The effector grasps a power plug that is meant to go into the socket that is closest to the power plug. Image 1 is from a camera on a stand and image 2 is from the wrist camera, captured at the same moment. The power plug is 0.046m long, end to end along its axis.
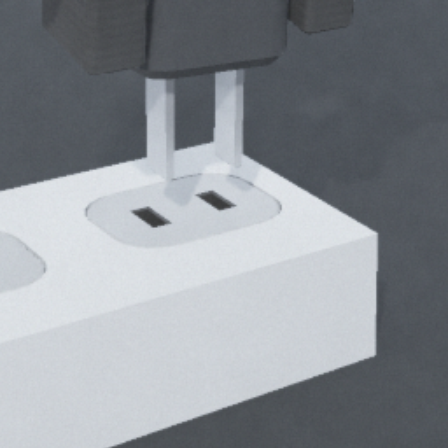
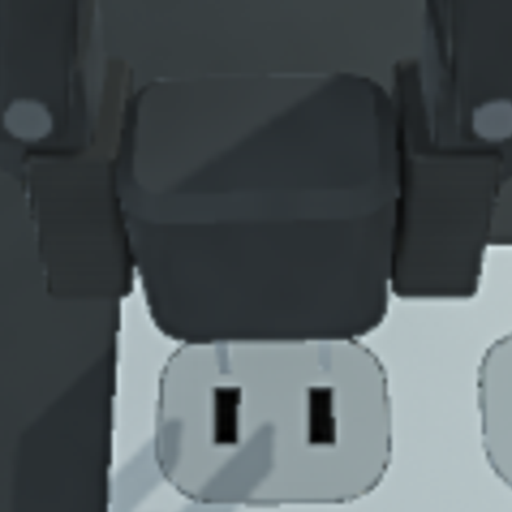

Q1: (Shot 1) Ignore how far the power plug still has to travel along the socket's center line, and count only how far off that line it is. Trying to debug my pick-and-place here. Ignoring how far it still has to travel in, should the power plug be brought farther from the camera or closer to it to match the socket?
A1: Farther

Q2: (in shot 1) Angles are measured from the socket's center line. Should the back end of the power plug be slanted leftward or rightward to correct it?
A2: It should be slanted leftward.

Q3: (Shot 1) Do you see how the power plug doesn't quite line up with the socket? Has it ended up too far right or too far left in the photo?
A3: It's ended up too far right.

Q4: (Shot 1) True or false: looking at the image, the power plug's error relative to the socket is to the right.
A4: True

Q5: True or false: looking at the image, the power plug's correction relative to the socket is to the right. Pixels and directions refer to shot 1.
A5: False
